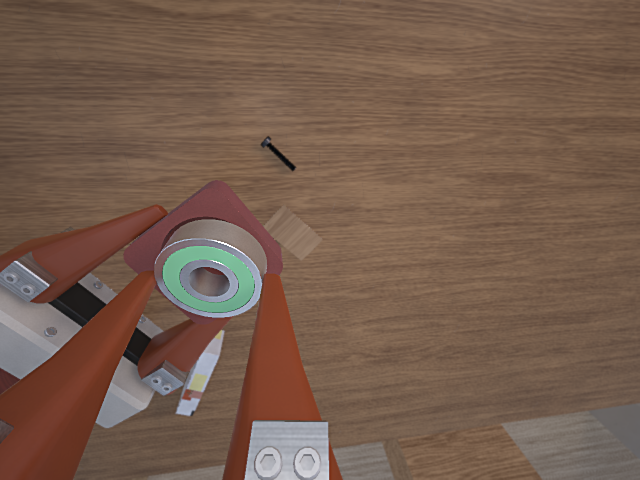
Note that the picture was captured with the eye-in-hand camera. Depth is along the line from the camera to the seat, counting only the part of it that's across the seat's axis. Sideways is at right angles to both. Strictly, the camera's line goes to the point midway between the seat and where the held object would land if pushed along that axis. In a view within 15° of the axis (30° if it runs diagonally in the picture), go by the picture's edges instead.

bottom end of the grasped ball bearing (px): (218, 261)
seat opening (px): (209, 259)
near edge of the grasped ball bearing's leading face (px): (231, 223)
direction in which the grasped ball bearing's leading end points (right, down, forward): [-0.01, -0.58, 0.82]
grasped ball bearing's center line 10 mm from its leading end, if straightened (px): (214, 272)
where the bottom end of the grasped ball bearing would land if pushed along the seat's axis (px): (222, 248)

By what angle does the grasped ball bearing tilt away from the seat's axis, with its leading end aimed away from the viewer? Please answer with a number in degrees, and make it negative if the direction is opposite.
-14.7

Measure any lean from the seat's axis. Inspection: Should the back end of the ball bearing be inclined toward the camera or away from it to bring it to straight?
The back end should be inclined 14.7° toward the camera.

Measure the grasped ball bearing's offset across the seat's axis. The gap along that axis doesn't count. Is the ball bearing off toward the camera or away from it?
toward

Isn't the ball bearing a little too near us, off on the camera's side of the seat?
Yes
